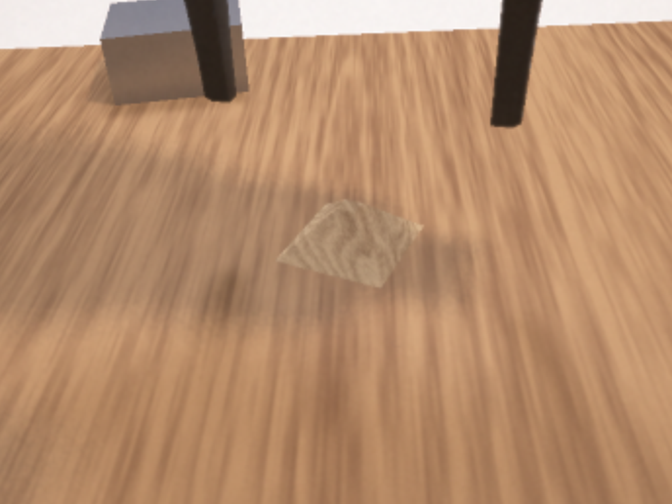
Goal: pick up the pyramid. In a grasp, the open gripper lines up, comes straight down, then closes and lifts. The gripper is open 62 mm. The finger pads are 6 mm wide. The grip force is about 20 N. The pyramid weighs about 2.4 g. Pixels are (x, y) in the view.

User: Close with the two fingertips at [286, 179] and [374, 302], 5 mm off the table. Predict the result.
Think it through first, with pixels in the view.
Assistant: Way in: clear.
The fingers overlap it by 5 mm from their tips.
They meet a corner or a slope.
That's too steep for friction to hold.
Answer: It slips out of the fingers as they lift.
